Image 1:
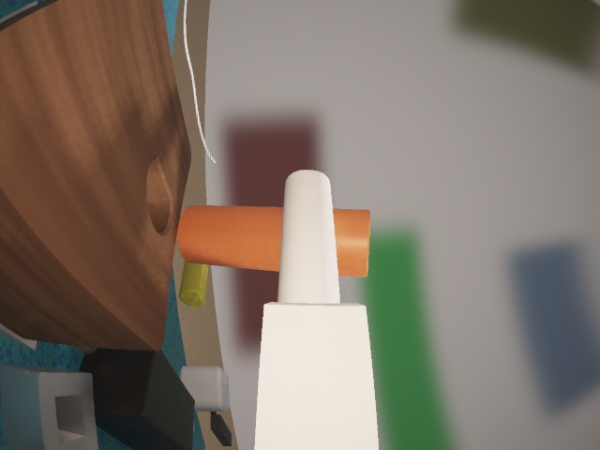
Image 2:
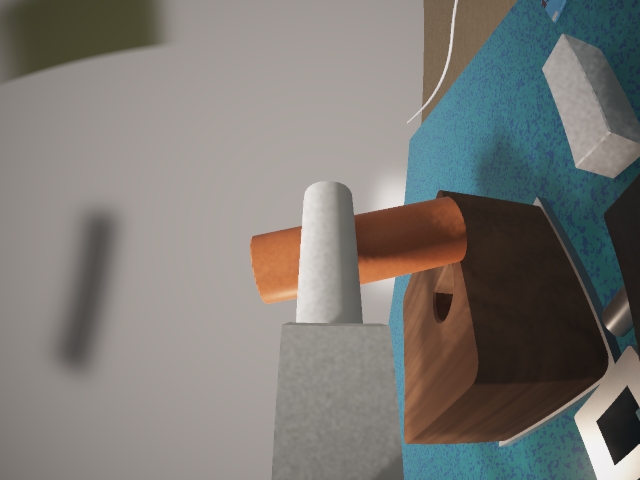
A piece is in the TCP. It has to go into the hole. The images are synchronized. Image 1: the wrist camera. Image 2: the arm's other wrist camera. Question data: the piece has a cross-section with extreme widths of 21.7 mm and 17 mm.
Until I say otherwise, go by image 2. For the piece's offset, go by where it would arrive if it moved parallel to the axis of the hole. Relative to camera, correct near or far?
Far
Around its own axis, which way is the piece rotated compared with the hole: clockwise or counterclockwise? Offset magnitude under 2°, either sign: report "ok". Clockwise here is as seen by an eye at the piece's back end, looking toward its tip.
clockwise
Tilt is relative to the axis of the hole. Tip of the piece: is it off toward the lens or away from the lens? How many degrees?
Away from the lens, 4°
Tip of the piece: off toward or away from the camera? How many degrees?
Away, 4°
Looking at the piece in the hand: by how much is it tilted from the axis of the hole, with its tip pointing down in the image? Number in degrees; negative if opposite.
-18
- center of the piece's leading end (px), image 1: (192, 233)
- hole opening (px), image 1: (161, 195)
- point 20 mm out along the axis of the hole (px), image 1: (225, 190)
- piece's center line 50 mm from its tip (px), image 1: (327, 241)
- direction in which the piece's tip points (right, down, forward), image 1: [-0.98, -0.04, 0.21]
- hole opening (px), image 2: (442, 290)
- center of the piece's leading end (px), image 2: (452, 228)
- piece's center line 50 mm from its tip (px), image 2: (301, 261)
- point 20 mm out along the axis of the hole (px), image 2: (390, 285)
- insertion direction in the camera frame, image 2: [0.99, 0.11, -0.07]
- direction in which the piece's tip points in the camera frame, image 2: [0.98, -0.20, 0.02]
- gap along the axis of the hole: 3 mm
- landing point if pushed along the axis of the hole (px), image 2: (462, 230)
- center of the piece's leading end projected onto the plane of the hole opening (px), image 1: (183, 234)
